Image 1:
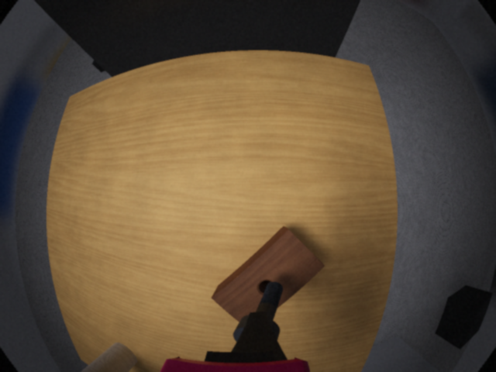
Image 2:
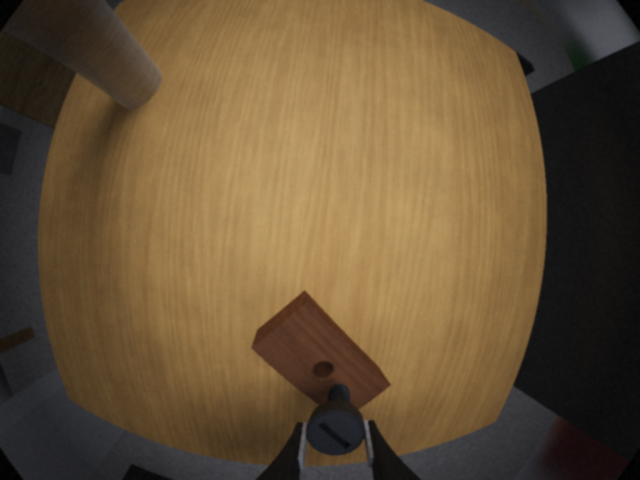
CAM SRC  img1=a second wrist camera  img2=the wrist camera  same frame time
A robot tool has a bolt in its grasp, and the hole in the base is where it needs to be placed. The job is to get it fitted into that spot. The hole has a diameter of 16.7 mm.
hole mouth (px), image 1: [266, 287]
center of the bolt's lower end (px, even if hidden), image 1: [275, 287]
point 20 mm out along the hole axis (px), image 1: [267, 295]
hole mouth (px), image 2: [323, 371]
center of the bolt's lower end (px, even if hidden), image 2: [339, 392]
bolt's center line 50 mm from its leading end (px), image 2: [336, 421]
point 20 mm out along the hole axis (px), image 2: [327, 384]
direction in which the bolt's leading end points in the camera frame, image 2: [0.11, 0.27, 0.96]
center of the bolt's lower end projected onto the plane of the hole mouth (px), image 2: [334, 377]
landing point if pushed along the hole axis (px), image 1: [273, 279]

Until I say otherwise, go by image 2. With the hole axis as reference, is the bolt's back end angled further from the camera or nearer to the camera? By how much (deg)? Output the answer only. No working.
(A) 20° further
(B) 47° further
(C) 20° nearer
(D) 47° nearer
C

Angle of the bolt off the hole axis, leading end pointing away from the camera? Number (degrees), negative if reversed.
20

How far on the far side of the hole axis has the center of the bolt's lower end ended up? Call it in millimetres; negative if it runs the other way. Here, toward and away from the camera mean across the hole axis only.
10

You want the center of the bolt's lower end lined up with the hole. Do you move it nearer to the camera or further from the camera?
nearer

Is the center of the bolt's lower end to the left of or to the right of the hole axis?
right

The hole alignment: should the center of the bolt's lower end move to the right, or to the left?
left

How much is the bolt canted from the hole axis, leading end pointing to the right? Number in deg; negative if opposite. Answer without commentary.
9

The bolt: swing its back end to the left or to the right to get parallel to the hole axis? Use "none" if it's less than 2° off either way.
right

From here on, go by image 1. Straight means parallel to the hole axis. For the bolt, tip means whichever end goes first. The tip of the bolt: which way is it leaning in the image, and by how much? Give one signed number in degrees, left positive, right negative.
-18°

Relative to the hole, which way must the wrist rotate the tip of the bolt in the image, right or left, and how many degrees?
Left, 18 degrees

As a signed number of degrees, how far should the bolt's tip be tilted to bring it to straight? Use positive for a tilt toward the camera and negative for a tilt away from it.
-12°

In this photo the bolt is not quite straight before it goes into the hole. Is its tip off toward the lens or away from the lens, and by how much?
Toward the lens, 12°
